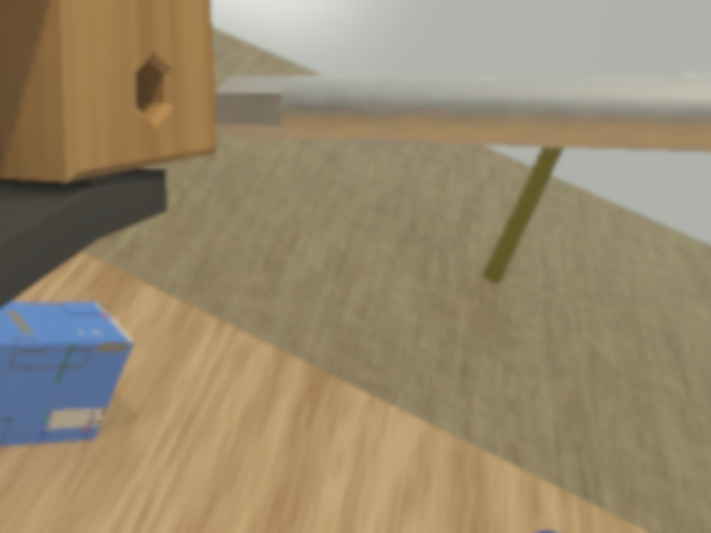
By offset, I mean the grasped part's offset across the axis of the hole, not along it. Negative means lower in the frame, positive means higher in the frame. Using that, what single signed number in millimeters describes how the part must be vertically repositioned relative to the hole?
+2 mm
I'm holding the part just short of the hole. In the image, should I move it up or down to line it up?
up
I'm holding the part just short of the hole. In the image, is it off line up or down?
down
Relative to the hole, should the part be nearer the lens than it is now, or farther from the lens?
Farther
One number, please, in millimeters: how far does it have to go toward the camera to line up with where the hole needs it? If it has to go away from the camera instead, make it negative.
-1 mm
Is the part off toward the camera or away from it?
toward
